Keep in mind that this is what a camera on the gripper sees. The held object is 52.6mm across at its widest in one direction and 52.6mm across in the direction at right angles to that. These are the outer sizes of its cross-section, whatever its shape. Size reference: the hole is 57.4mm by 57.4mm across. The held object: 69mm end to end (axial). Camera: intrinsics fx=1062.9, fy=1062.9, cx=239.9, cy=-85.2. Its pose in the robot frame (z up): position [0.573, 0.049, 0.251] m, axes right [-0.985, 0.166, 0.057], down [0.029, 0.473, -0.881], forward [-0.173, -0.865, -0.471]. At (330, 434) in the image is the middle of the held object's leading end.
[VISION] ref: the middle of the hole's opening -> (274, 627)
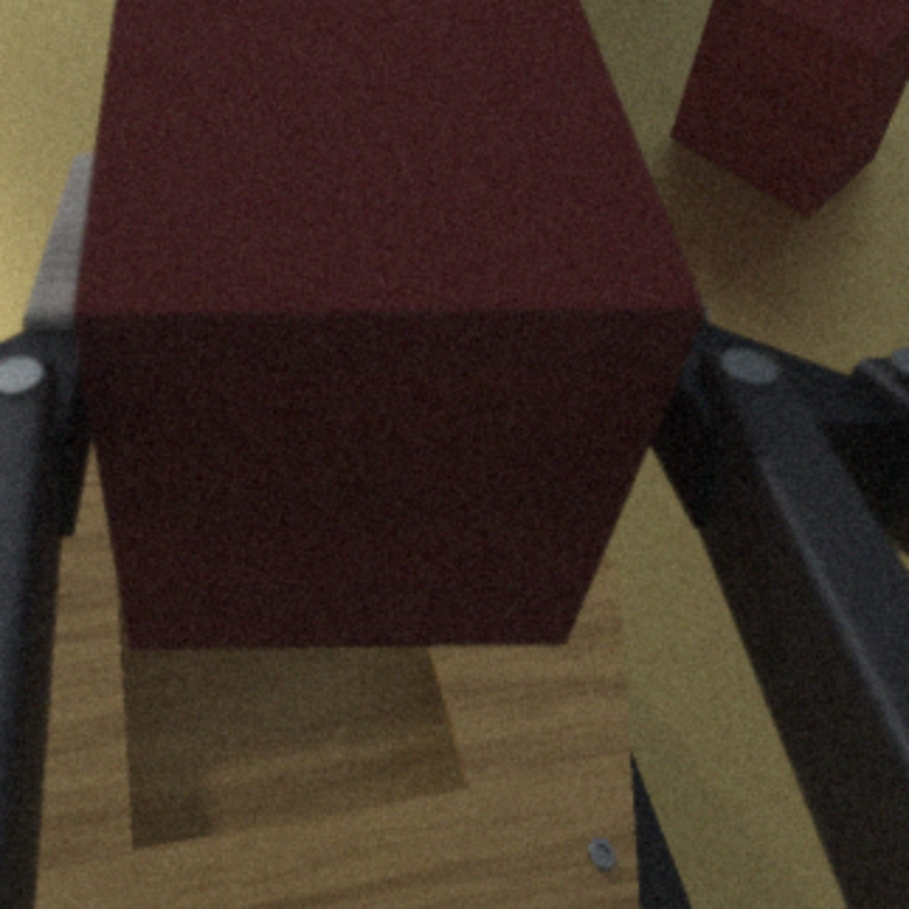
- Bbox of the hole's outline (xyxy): [111, 461, 470, 849]
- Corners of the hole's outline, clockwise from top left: (111, 494), (380, 461), (470, 788), (132, 849)
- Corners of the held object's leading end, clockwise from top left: (154, 275), (482, 271), (565, 646), (129, 651)
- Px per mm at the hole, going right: 5.4
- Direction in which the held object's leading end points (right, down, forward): [0.01, 0.81, 0.59]
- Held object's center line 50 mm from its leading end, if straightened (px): (382, 188)
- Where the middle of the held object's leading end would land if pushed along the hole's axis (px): (279, 679)
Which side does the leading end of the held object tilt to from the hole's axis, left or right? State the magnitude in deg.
Right, 3.8°
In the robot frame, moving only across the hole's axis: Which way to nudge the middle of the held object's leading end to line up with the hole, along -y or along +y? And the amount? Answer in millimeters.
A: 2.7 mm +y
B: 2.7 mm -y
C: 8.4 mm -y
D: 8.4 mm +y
C
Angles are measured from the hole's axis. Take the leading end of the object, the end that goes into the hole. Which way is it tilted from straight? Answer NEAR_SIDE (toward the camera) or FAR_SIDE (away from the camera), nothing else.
FAR_SIDE
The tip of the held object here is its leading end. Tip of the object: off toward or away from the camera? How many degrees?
Away, 3.7°
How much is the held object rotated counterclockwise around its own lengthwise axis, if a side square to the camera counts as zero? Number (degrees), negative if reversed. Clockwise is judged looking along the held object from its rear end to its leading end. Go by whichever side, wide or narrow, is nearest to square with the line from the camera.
8.7
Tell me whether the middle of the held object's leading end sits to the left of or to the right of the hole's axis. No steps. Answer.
Right
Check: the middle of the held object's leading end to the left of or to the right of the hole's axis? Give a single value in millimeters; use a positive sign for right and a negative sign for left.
2.8
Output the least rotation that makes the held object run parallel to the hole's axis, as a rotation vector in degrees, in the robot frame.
[2, -5, 0]
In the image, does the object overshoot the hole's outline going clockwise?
Yes.
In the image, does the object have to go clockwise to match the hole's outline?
No.
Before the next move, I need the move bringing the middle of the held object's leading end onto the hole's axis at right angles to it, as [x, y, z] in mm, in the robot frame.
[-0.6, -8.4, 0.8]
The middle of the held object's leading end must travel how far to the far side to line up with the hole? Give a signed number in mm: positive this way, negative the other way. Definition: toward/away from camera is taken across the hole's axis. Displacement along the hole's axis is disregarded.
8.0
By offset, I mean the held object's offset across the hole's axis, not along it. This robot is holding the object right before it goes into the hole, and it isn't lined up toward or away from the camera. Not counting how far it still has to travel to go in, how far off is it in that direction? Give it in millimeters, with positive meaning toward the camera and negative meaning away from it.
+8.0 mm
